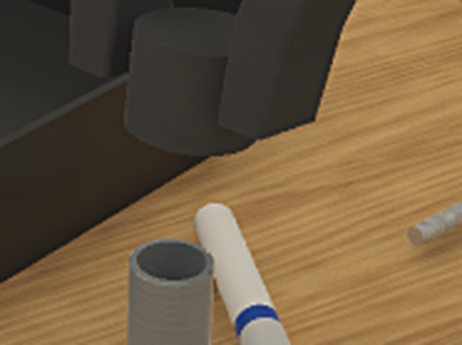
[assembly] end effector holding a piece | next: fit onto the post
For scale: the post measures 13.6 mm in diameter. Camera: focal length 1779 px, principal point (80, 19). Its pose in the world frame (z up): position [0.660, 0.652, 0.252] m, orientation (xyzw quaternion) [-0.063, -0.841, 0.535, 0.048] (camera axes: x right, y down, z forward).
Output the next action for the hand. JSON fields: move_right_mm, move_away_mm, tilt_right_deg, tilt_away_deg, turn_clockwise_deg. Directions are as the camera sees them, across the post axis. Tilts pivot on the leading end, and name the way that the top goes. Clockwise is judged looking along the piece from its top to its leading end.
{"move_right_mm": -2.0, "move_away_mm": 3.1, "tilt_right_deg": -4, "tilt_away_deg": -5, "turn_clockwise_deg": 0}
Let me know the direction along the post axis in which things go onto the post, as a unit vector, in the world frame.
[0.00, 0.00, -1.00]
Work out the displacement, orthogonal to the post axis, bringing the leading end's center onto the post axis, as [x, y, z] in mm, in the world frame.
[1.2, -3.5, 0.0]
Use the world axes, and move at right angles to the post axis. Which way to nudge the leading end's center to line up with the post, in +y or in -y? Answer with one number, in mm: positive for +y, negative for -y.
-3
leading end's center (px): (190, 128)
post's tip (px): (171, 260)
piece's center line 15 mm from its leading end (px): (201, 35)
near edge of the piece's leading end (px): (190, 156)
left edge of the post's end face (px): (128, 258)
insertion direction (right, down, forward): [-0.01, 0.91, 0.42]
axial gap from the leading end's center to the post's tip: 25 mm
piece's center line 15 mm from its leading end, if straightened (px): (194, 38)
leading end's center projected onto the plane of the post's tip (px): (184, 272)
